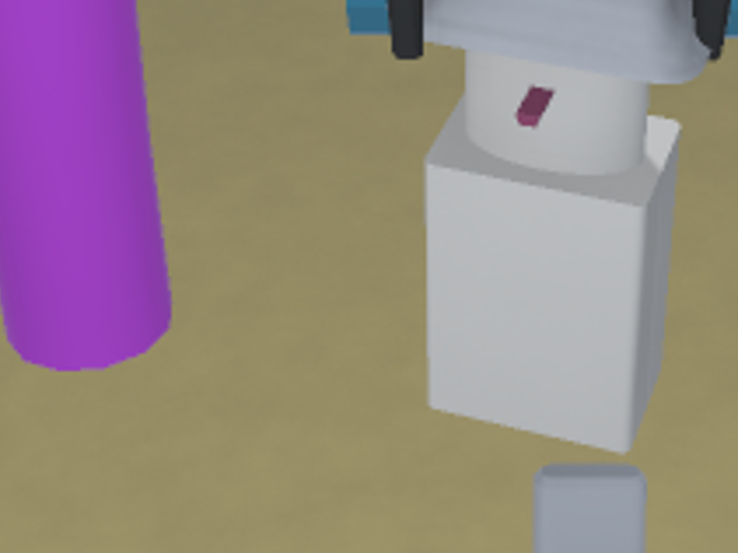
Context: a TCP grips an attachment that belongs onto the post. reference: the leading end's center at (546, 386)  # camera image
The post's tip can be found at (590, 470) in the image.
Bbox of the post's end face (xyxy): [542, 464, 639, 477]
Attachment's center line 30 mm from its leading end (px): (556, 86)
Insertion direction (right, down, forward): [0.00, 0.97, 0.24]
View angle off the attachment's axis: 47 degrees
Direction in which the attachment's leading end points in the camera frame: [0.00, 0.83, 0.56]
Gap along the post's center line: 9.0 mm
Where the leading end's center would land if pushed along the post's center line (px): (545, 486)
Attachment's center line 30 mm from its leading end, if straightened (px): (549, 32)

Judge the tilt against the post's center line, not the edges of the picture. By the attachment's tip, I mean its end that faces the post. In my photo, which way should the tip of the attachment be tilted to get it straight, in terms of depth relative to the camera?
Toward the camera

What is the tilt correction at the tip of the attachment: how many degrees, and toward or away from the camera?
20° toward the camera

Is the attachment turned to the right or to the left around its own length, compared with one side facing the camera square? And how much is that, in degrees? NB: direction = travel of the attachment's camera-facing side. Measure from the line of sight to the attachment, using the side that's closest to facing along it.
Left, 15 degrees

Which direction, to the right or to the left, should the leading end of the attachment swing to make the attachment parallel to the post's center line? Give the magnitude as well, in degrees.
Right, 1 degree

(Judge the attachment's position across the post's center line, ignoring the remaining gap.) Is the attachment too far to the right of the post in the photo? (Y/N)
N

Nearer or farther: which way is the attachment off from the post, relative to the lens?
Nearer

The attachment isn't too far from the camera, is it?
No, it isn't.

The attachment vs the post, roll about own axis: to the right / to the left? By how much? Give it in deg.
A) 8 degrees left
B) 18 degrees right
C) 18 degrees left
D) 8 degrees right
C

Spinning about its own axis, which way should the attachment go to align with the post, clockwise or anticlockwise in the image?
It should go anticlockwise.
